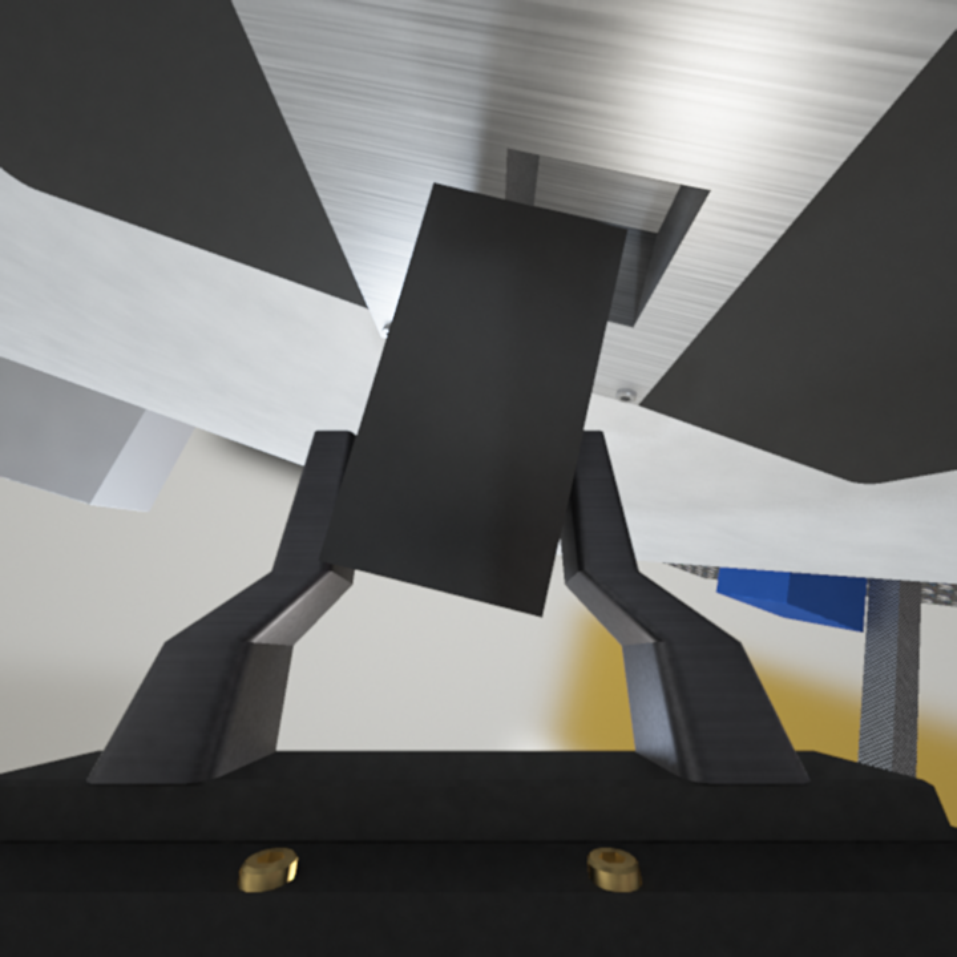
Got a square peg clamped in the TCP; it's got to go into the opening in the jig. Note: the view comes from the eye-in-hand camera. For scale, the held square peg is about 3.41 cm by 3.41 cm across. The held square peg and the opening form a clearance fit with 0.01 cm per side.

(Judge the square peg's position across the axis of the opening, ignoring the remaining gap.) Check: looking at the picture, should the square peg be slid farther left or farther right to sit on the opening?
Farther right

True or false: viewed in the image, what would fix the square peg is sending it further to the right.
True

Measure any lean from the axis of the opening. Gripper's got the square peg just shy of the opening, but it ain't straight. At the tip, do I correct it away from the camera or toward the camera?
Away

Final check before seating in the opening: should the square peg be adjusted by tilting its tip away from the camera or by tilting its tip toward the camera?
It should be adjusted by tilting its tip 6° away from the camera.

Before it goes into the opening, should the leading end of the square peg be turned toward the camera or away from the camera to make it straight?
away

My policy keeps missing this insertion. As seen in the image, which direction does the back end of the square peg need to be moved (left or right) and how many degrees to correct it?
Left, 4 degrees

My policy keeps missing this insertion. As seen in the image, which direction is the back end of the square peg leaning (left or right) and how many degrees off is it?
Right, 4 degrees

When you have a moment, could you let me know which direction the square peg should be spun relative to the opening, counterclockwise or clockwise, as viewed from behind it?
Counterclockwise

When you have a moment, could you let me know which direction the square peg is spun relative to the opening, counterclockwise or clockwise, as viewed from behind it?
Clockwise

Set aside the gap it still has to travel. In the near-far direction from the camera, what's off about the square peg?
It's too far from the camera.

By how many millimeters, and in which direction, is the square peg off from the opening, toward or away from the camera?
3 mm away from the camera
